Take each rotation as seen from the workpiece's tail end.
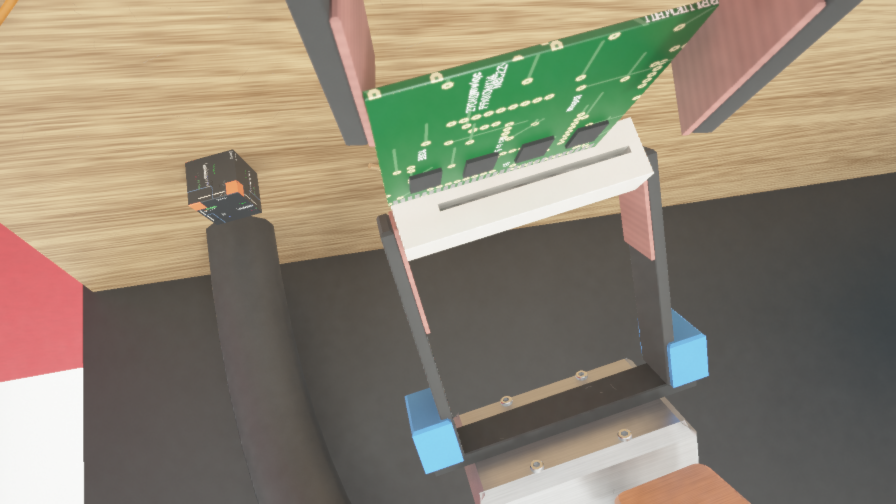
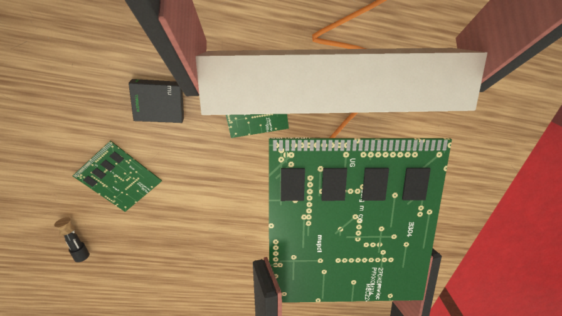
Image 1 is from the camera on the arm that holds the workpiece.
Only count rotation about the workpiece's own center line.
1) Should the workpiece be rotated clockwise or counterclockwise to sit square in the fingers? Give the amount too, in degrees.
14.9° clockwise
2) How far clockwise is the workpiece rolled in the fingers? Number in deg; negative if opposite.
-14.9
